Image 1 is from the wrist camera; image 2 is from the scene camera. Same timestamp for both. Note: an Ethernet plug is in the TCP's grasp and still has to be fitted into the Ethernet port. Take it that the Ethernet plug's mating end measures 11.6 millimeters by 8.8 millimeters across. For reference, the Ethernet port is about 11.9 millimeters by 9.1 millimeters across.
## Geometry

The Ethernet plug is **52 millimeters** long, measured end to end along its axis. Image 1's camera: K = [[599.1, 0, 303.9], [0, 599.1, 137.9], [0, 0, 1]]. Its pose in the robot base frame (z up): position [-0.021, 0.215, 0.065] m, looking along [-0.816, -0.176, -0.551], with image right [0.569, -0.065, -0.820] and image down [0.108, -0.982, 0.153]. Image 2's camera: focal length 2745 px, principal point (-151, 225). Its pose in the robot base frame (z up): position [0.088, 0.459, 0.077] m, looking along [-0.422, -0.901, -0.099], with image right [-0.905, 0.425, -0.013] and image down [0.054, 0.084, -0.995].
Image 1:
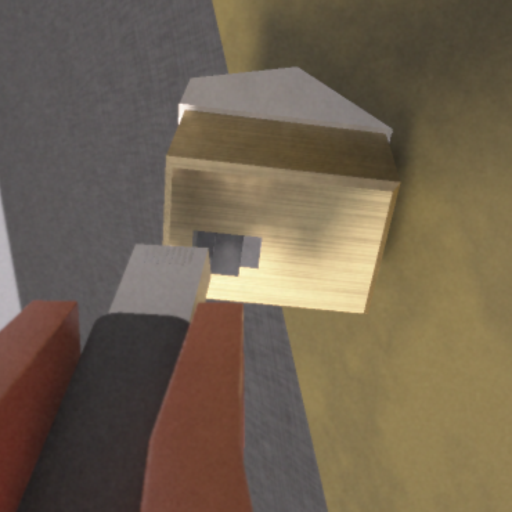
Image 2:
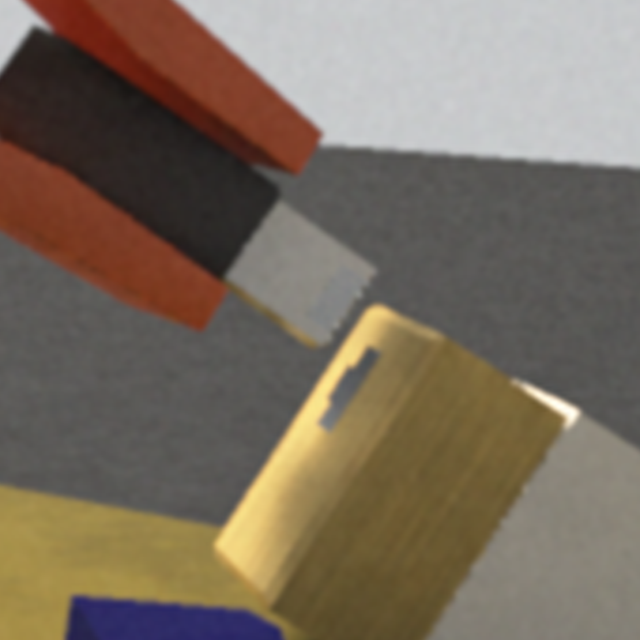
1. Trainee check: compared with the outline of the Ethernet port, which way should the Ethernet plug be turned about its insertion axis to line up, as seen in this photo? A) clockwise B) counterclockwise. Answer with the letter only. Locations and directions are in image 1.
A
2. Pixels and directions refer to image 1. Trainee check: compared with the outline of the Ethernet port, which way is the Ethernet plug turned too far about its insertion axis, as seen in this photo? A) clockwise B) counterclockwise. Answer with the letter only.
B
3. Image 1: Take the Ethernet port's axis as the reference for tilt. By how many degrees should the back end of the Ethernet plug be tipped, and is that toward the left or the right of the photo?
2°, toward the right.
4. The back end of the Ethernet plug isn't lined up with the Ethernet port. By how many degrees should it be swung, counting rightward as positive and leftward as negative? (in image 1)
+2°
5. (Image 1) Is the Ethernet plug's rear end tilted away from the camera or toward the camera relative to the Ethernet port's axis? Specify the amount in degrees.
9° away
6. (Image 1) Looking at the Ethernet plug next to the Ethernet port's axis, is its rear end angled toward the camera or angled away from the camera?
away
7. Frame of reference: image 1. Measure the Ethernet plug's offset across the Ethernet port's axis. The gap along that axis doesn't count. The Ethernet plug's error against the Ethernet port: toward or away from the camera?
Toward
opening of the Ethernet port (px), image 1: (226, 249)
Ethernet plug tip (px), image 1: (174, 259)
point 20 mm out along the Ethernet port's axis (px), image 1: (211, 335)
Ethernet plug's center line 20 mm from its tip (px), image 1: (139, 369)
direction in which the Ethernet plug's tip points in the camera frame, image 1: [0.06, -0.58, 0.81]
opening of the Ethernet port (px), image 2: (348, 388)
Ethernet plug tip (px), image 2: (345, 310)
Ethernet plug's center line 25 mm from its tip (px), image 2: (180, 192)
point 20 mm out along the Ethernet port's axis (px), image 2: (217, 303)
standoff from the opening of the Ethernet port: 0.64 cm
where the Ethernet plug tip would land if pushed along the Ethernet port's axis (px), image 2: (387, 337)
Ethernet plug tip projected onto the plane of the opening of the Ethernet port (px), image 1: (181, 235)
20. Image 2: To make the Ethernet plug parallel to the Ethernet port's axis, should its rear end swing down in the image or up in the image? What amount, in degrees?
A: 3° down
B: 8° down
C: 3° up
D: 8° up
A
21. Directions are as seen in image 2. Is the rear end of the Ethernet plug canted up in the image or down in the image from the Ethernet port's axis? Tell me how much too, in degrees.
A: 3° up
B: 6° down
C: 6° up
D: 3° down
A
